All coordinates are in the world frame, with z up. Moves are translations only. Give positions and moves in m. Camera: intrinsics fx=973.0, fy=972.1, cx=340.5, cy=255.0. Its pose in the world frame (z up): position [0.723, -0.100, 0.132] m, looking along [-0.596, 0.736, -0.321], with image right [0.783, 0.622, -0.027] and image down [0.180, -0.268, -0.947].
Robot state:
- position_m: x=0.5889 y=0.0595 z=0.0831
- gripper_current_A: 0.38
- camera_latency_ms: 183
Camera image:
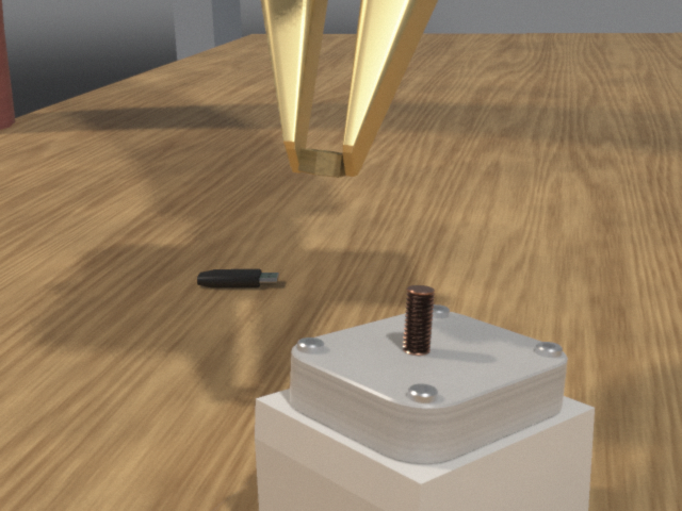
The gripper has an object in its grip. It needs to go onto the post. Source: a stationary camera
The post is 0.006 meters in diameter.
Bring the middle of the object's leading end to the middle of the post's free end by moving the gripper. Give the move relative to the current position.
x=0.0302 y=-0.0054 z=-0.0193
